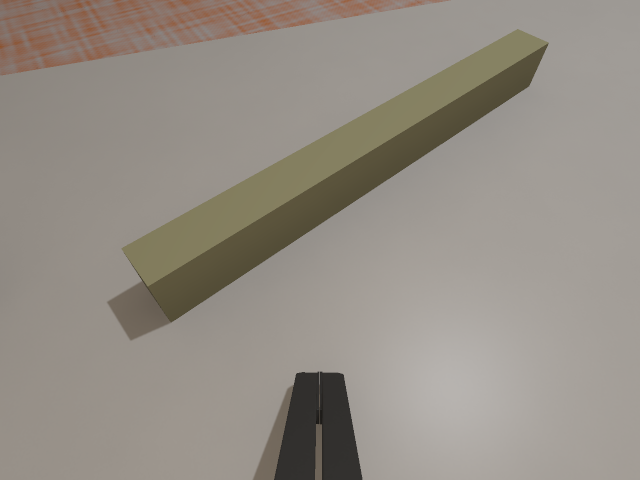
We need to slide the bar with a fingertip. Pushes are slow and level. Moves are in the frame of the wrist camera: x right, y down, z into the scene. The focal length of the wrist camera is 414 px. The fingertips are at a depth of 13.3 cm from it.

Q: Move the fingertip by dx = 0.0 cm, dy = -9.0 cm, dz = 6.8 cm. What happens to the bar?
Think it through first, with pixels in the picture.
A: The push goes from [319, 377] to [320, 144].
In the picture, it goes mostly up.
The center of mass is at [380, 145]. Projected to the push's height, it's at [378, 159].
The push's line passes left of the center of mass.
Pushing up, left of the center of mass, turns it clockwise.
Answer: It slides, and turns clockwise by about 20° (seen from above).

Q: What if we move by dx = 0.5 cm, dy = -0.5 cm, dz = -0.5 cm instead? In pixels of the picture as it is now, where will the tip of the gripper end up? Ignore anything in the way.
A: [337, 366]

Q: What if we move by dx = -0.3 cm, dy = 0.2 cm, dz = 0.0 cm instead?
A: [310, 385]
